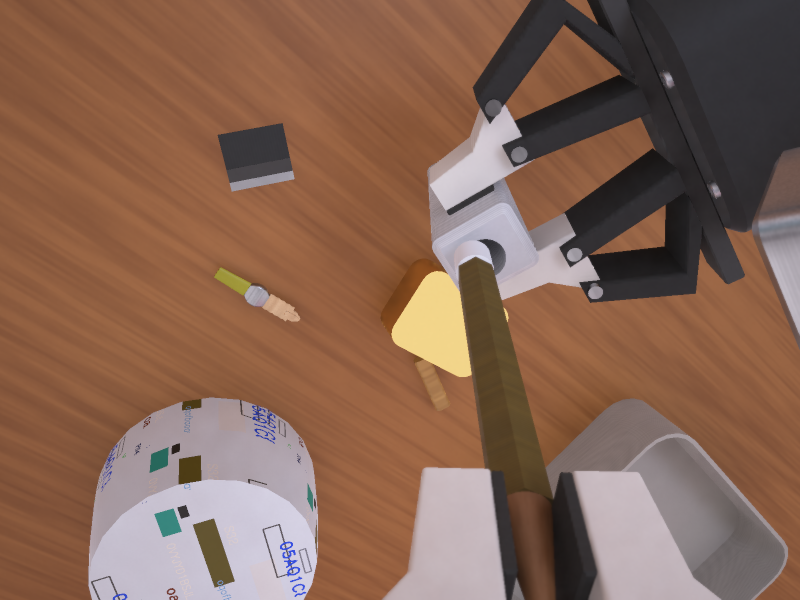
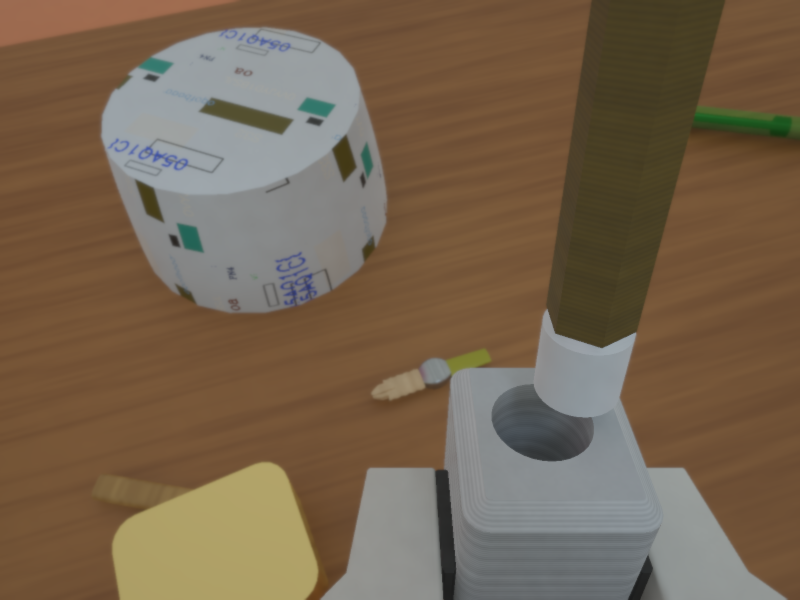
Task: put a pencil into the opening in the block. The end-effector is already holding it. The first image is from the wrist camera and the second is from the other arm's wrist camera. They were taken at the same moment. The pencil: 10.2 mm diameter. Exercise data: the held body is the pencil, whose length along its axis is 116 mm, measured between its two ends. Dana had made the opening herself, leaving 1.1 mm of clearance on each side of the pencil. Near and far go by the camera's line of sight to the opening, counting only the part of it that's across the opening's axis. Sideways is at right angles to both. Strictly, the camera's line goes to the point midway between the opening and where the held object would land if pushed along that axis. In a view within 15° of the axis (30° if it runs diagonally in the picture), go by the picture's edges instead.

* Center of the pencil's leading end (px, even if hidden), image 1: (471, 255)
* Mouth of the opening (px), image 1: (484, 259)
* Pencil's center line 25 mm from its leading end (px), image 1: (480, 298)
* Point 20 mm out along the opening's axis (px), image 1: (492, 290)
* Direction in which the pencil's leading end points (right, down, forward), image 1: [0.02, -0.47, 0.88]
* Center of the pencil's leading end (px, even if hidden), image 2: (574, 391)
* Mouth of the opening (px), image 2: (542, 420)
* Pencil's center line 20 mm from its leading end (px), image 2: (603, 254)
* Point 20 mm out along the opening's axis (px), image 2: (569, 289)
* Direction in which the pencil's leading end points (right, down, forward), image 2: [0.02, 0.80, 0.60]
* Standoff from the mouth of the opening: 2.8 mm
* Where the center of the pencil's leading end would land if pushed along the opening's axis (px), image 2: (571, 407)
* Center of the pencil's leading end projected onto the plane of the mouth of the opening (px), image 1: (470, 251)
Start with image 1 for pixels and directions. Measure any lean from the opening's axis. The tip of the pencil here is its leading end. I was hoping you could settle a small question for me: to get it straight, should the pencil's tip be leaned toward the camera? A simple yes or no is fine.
No
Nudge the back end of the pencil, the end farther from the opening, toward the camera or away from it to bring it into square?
Toward the camera
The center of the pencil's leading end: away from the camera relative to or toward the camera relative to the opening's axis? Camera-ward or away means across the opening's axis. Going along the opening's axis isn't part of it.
Toward
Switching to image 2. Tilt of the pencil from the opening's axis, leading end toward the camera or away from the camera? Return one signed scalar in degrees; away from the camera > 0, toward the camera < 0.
-0.1
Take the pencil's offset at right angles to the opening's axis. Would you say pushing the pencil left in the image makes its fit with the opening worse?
No
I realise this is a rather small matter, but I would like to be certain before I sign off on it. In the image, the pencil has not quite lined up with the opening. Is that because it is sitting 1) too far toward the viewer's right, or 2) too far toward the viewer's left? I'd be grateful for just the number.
1
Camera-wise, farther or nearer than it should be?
Farther
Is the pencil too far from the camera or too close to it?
Too far from the camera, by 3.4 mm.
